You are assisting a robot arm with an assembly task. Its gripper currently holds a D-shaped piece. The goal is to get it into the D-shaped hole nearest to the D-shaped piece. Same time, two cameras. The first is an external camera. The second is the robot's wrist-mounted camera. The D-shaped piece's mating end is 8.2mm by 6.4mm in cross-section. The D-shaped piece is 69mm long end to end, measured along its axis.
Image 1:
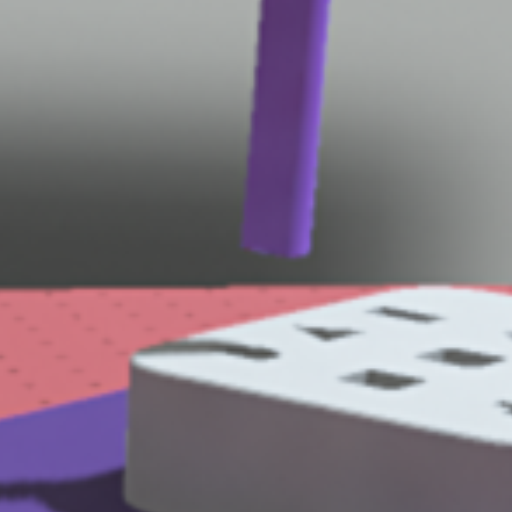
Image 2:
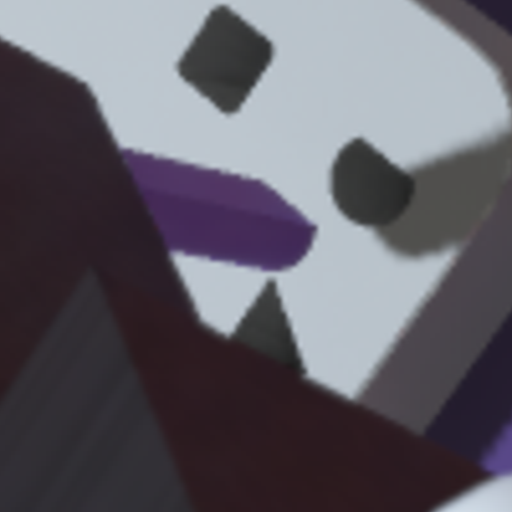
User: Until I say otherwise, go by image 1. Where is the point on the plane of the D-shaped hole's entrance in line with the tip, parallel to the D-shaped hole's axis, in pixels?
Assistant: (269, 345)

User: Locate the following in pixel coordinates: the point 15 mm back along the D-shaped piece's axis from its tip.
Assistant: (284, 127)

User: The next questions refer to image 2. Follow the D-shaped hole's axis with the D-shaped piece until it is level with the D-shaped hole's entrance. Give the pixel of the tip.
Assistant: (341, 236)

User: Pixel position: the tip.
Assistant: (277, 225)

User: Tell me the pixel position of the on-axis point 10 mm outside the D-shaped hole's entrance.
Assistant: (318, 169)

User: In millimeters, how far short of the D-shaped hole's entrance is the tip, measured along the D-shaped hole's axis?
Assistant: 11.6 mm

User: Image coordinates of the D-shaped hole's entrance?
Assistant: (372, 180)

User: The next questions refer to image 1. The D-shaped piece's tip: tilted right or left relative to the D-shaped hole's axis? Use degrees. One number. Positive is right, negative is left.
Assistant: -2

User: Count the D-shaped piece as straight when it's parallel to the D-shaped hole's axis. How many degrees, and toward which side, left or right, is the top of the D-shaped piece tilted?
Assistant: 2 degrees, right

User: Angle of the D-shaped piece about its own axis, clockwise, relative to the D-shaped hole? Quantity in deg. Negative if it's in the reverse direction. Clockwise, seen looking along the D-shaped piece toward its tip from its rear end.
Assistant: 0

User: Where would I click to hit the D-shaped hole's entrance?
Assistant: (245, 352)

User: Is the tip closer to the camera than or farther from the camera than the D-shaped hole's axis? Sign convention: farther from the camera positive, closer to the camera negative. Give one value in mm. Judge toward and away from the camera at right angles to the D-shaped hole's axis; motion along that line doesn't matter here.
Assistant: 5.1

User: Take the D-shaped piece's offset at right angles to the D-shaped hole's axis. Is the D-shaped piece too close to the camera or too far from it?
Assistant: Too far

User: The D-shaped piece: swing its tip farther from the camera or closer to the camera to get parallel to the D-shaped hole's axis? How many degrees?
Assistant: 2 degrees closer

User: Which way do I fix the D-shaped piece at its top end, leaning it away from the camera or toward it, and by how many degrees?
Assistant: Away from the camera, 2°

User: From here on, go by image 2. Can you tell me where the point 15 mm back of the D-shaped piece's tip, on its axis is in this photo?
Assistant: (184, 204)

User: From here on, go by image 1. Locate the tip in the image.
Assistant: (274, 251)

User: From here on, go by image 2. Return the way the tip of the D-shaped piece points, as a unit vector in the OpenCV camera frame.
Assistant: [0.68, 0.21, 0.70]

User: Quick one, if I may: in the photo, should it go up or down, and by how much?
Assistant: Up, 5.5 mm

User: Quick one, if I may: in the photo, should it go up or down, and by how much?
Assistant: Up, 5.5 mm
